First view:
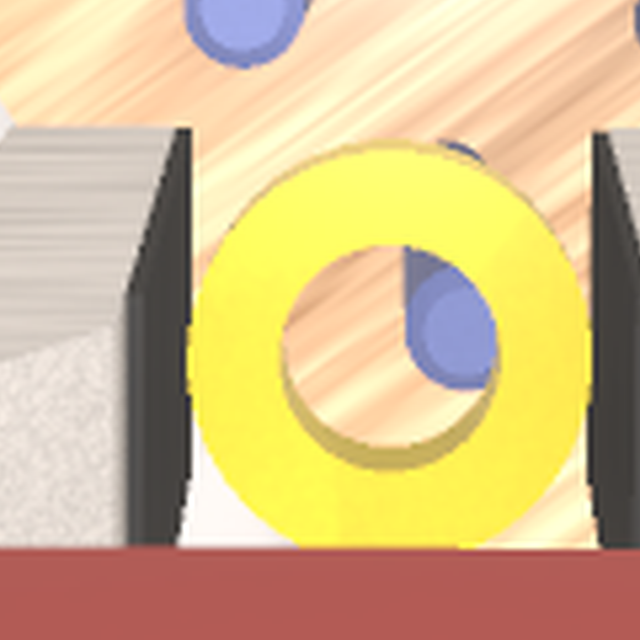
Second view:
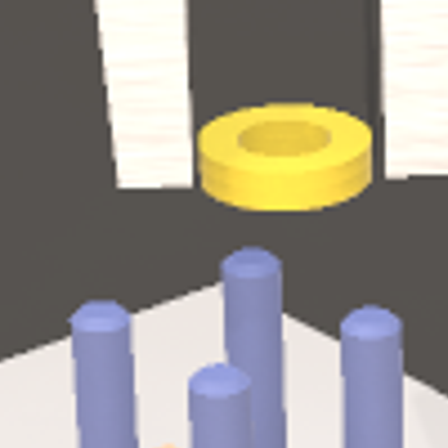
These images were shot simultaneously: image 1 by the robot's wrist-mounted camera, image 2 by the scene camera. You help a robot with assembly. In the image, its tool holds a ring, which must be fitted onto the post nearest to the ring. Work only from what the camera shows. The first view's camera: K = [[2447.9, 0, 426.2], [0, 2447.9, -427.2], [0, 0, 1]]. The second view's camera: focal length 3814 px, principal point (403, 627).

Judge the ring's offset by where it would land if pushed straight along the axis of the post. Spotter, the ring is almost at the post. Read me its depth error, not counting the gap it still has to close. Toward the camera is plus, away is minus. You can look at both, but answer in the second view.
+2.1 mm
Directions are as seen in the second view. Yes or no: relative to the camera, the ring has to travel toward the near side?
No
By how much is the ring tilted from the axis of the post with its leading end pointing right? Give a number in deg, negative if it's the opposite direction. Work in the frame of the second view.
0.0
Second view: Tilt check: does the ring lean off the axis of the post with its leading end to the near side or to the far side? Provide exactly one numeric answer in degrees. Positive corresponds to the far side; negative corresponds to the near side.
0.0
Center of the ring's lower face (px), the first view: (390, 336)
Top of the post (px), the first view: (466, 332)
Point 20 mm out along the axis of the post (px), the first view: (477, 410)
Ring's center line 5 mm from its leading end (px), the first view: (390, 356)
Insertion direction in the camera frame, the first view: [-0.01, 0.09, 1.00]
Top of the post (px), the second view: (250, 256)
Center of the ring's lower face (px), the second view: (285, 177)
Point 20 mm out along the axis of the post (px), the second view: (245, 116)
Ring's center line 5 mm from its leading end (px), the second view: (284, 141)
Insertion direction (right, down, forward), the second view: [0.01, 0.87, 0.50]
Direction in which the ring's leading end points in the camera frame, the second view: [0.01, 0.87, 0.50]
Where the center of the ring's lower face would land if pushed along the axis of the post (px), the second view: (288, 262)
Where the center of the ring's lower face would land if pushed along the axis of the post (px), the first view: (390, 294)
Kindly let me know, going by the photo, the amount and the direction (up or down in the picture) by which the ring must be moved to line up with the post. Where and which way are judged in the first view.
Down, 2.3 mm
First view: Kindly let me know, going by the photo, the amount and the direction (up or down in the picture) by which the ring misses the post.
Up, 2.3 mm
